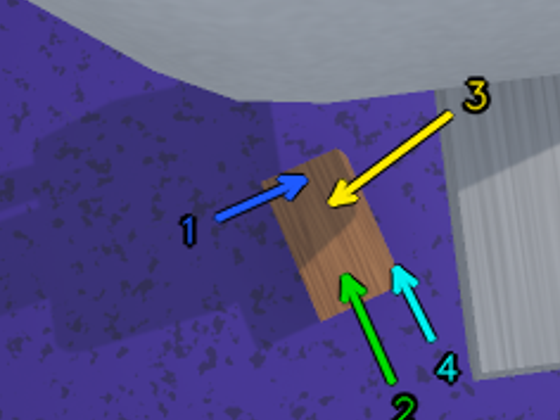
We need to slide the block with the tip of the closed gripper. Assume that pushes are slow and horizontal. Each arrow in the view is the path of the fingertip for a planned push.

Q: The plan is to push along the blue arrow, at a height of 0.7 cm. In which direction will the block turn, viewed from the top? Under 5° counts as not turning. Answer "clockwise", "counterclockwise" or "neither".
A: clockwise
